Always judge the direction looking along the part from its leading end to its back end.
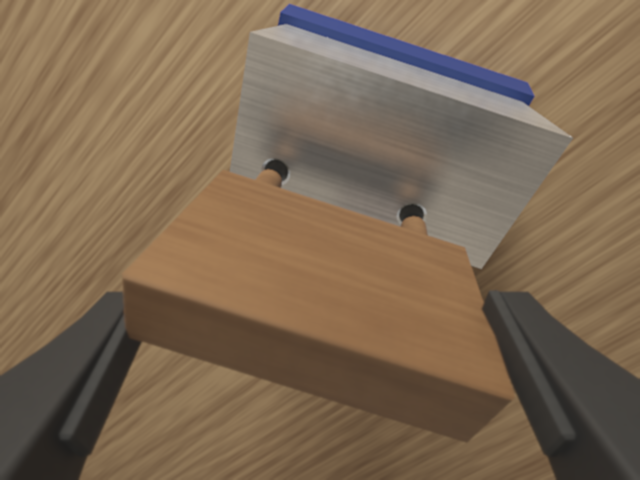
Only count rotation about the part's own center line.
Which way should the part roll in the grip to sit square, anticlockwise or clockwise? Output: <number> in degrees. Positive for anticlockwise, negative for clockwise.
-15
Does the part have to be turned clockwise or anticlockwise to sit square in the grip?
Clockwise
